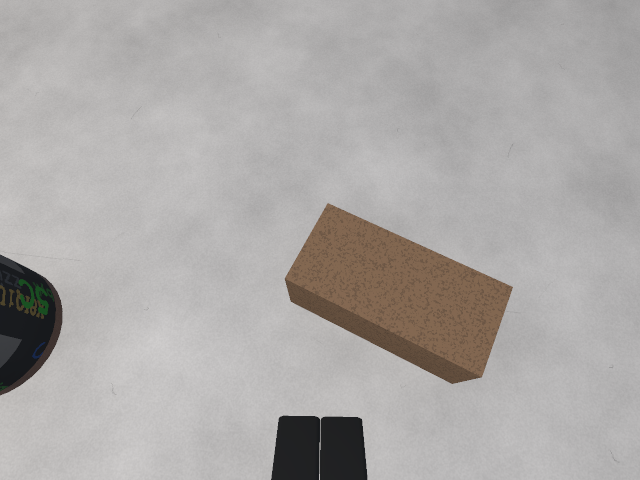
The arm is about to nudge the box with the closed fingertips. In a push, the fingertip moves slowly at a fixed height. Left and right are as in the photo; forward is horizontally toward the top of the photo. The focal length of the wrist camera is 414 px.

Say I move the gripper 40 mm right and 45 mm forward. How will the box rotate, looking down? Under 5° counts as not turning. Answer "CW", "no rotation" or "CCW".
CCW

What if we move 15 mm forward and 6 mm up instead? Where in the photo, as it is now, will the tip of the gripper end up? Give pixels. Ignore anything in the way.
(320, 375)
